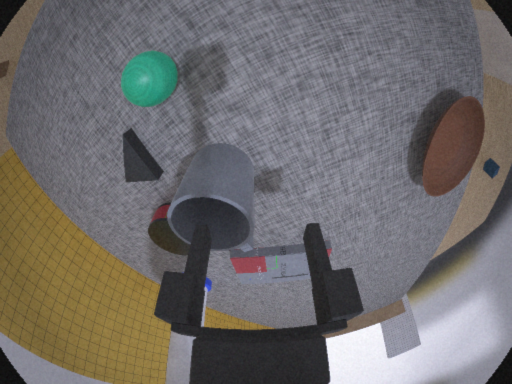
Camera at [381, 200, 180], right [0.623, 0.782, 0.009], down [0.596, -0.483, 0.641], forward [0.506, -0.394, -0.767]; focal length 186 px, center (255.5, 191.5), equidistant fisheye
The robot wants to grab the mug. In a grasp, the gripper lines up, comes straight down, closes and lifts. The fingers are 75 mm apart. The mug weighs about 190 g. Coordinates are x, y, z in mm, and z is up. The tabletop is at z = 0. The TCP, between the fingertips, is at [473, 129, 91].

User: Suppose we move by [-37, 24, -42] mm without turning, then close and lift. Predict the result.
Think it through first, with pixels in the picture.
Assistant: Open fingertips: [205, 157] and [297, 155]
Their height above the table: 48 mm
Way in: a finger hits the mug at [193, 193].
Answer: A finger hits the mug on the way in.
